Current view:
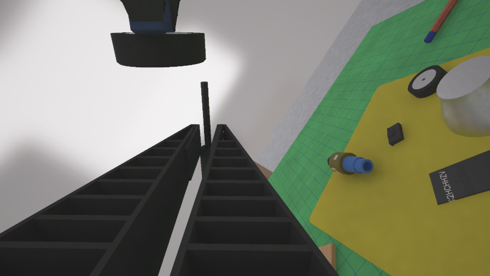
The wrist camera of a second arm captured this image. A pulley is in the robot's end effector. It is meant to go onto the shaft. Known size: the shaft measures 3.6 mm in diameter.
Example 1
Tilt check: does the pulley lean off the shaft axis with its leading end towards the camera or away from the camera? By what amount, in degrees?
Away, 1 degree
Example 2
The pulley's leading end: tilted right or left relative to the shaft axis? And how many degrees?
0 degrees
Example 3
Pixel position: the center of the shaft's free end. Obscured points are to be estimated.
[204, 82]
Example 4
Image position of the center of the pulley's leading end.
[163, 61]
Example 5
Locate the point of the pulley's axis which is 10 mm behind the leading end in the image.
[160, 37]
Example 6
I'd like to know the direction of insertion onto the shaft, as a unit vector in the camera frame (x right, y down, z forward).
[0.00, 0.91, 0.42]
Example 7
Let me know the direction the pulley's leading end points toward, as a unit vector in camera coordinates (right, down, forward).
[-0.01, 0.90, 0.44]
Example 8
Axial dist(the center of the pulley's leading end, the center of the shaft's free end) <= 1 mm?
No
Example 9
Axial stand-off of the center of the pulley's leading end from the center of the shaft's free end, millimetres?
9.7 mm
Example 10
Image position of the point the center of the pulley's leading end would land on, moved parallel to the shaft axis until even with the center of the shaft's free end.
[166, 82]
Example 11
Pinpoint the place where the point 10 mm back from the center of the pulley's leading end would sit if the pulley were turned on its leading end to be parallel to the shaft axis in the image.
[160, 37]
